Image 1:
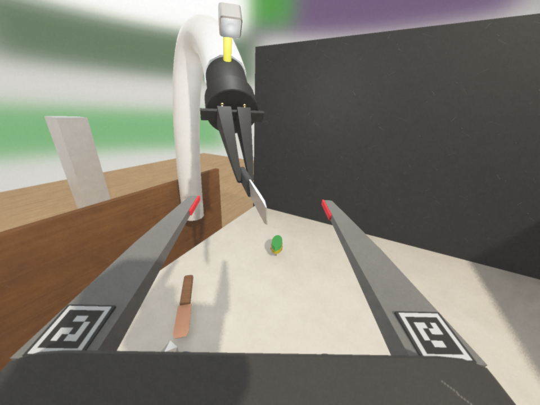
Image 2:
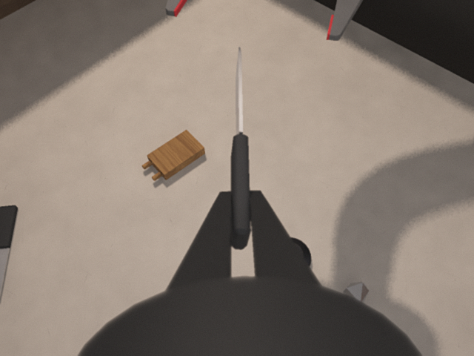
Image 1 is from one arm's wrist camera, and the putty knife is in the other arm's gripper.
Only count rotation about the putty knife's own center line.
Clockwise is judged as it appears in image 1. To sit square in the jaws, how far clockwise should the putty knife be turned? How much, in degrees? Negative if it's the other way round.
6
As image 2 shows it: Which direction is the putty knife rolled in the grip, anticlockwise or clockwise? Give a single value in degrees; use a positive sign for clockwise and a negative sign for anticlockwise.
6
